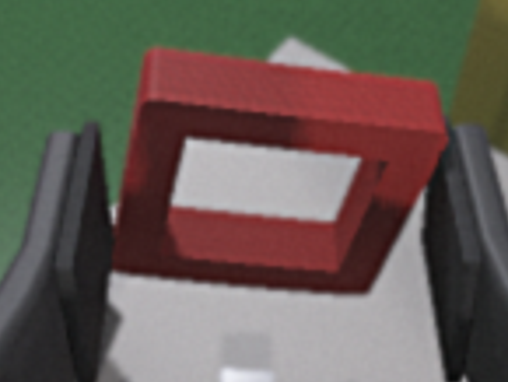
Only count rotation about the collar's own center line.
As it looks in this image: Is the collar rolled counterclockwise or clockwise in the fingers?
Clockwise
